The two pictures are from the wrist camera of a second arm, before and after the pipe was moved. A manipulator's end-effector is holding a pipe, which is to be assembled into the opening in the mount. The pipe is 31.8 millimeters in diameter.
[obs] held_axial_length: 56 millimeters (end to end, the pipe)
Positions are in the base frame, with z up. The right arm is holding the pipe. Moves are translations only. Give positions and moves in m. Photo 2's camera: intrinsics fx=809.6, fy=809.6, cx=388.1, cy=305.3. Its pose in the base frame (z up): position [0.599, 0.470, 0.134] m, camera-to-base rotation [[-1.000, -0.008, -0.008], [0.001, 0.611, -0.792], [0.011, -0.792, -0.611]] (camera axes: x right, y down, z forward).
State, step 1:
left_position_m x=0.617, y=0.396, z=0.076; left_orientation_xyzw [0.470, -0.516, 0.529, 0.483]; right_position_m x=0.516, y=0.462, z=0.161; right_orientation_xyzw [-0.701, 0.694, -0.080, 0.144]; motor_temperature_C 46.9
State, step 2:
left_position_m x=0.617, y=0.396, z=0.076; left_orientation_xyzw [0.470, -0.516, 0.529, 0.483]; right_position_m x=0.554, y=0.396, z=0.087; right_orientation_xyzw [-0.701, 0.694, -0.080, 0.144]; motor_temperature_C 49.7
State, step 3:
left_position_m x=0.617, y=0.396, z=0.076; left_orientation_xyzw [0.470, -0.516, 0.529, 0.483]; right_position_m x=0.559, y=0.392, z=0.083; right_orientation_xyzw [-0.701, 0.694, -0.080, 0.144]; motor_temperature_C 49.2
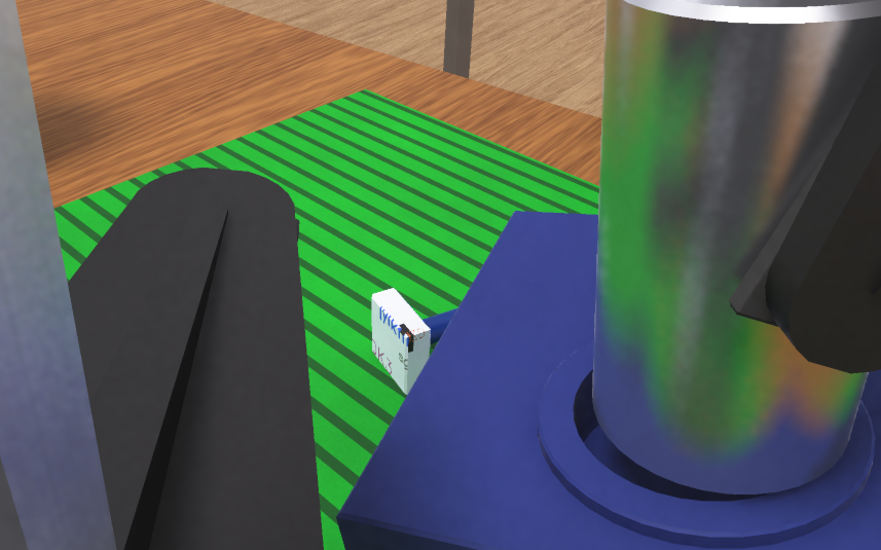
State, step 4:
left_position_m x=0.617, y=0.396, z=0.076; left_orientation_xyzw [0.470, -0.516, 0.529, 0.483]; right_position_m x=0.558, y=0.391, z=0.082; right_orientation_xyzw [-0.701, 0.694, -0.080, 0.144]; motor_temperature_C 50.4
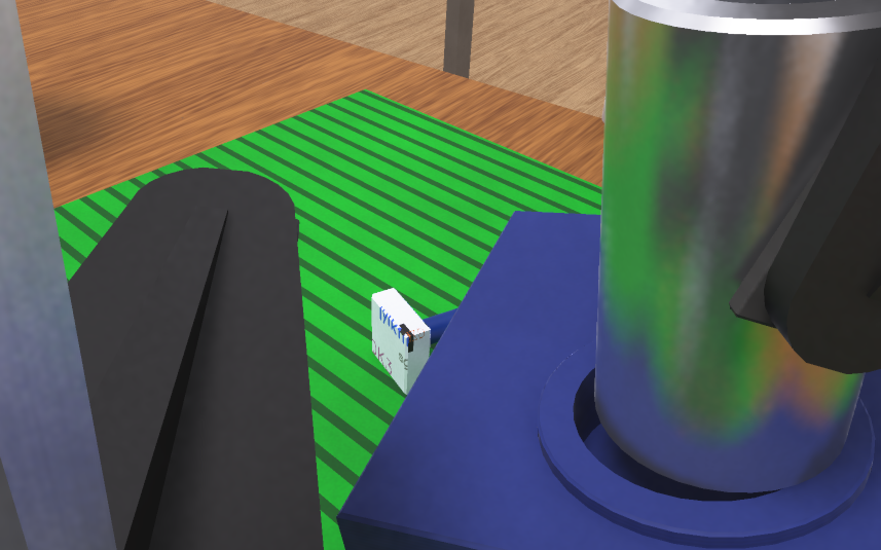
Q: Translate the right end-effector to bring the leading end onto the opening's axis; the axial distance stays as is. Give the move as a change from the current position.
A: x=0.003, y=0.000, z=0.000

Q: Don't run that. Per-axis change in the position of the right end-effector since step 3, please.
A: x=-0.001, y=-0.001, z=-0.001

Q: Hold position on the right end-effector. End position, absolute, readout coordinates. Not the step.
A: x=0.558, y=0.391, z=0.082
